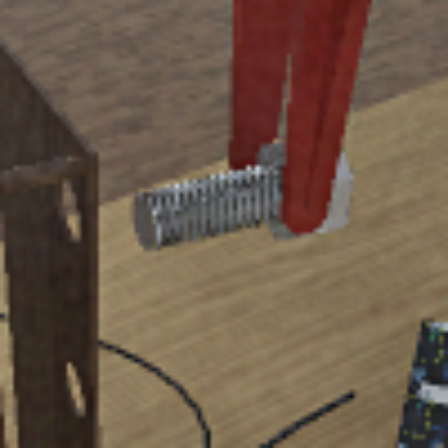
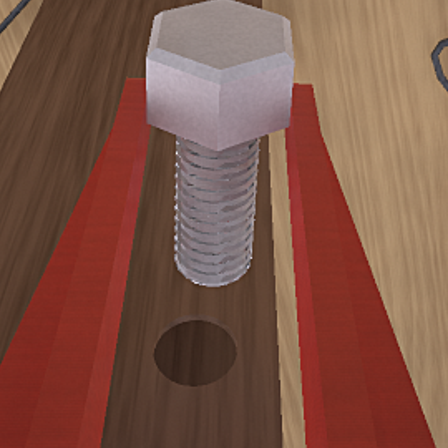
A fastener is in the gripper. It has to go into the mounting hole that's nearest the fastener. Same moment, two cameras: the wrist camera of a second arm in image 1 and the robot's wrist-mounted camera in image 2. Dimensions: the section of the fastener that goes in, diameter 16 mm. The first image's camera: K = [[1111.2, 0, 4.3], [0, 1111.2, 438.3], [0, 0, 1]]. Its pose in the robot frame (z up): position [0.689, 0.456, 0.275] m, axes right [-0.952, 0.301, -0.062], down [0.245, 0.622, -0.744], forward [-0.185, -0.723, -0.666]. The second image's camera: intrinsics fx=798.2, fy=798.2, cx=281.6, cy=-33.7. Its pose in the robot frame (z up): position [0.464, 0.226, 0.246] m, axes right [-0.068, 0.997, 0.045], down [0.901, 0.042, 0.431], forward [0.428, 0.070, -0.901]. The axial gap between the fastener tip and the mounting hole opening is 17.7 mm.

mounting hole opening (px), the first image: [73, 207]
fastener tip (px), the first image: [142, 222]
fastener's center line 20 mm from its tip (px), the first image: [214, 206]
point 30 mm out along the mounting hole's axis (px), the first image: [183, 182]
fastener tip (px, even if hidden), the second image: [213, 258]
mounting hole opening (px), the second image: [195, 348]
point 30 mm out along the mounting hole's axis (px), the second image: [199, 238]
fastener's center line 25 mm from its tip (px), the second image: [217, 160]
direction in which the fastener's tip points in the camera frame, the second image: [-0.06, 0.90, 0.43]
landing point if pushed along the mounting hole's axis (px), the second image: [210, 319]
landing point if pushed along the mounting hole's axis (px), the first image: [78, 237]

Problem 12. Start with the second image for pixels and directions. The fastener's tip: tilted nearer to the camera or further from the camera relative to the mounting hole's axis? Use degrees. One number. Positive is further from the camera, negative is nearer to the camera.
0

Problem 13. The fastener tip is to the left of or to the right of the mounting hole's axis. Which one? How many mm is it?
3.0 mm right

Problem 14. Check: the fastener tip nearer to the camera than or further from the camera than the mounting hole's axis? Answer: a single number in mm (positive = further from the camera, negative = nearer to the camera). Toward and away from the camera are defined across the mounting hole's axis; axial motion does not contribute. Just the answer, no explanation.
7.2

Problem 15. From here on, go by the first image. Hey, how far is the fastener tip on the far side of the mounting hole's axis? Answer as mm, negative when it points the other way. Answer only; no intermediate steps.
1.4

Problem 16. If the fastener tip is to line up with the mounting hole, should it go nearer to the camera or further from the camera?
nearer
